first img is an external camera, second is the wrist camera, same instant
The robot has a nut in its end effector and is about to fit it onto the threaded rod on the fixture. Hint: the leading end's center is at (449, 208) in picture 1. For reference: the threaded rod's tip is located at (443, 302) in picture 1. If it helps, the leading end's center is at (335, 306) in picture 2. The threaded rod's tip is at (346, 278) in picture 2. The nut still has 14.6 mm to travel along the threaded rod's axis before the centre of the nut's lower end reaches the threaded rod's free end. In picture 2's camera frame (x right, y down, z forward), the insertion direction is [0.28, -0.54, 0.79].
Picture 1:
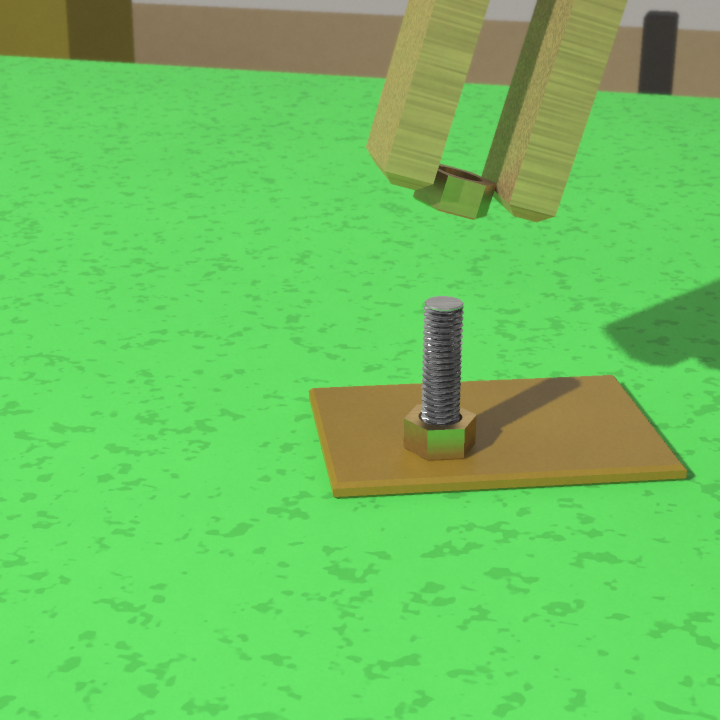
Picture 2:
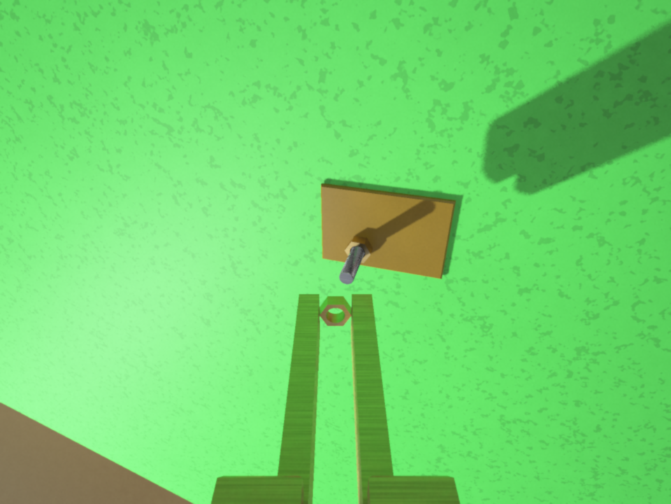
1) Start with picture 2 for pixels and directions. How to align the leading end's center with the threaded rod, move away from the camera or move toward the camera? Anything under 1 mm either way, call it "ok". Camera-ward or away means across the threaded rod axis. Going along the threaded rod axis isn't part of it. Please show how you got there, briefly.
Picture 2: leading end at (335, 306), threaded rod at (346, 278)
Picture 1: leading end at (449, 208), threaded rod at (443, 302)
Let g be the gap along the axis, d the offset away from picture 2's camera, and s the offset to the right in picture 2
s ≈ 0.5 mm
In picture 2 it looks 10.5 mm out along the axis: 0.65 g + 0.76 d = 10.5
In picture 1 it looks 13.3 mm out along the axis: 0.94 g - 0.33 d - 0.04 s = 13.3
Solving: g = 14.6 mm, d = 1.3 mm
=> Toward
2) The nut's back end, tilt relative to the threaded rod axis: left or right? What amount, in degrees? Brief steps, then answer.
Leading end at (335, 306)
10 mm back along its center line: (335, 325)
If it were straight, that would be at (327, 325)
The difference has a component of 7.5 px right
At about 2.97 px/mm, that's 7.5 / 2.97 = 2.5 mm
Its back end leans asin(2.5 / 10) = 14° that way, so its leading end points left
=> Right, 14°
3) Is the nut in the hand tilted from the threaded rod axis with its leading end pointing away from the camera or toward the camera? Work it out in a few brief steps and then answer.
Leading end at (335, 306)
10 mm back along its center line: (335, 325)
If it were straight, that would be at (327, 325)
The difference has a component of 2.7 px toward the camera
At about 2.05 px/mm, that's 2.7 / 2.05 = 1.3 mm
Its back end leans asin(1.3 / 10) = 7° that way, so its leading end points away from the camera
=> Away
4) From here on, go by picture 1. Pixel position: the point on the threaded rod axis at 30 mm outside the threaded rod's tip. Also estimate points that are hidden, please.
(450, 97)
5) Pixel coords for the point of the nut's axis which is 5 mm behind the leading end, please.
(459, 174)
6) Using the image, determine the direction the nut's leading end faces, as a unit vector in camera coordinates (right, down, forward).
[-0.28, 0.92, 0.27]
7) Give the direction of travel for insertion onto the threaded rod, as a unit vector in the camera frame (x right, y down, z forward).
[-0.01, 0.93, 0.37]
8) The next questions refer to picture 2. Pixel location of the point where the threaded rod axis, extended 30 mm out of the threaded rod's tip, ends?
(321, 333)
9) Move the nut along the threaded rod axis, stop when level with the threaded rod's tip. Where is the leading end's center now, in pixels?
(346, 281)
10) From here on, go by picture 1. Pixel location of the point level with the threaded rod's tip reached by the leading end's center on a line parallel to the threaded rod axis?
(446, 305)
